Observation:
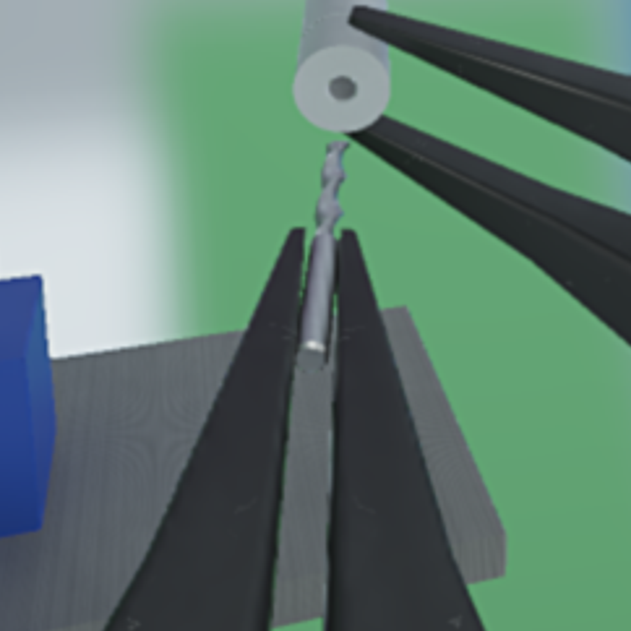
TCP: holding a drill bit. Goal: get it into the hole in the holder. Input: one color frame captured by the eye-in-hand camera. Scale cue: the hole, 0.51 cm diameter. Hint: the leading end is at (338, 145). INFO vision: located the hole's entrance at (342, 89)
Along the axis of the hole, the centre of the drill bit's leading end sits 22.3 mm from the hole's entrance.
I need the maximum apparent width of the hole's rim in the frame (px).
28
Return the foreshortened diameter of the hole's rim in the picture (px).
24
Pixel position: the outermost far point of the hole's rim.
(341, 101)
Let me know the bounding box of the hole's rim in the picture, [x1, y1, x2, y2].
[328, 77, 356, 101]
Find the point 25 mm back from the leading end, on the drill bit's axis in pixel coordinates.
(327, 229)
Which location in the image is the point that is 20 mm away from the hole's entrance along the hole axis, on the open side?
(339, 145)
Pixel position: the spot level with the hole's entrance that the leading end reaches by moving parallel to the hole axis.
(341, 83)
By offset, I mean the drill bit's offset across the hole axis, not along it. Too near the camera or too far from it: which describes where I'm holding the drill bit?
Too near the camera.
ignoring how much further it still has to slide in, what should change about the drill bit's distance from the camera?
make it farther
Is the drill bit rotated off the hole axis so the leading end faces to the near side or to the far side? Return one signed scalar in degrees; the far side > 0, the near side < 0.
+3
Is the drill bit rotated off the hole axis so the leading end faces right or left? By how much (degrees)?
2° right
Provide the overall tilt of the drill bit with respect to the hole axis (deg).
4
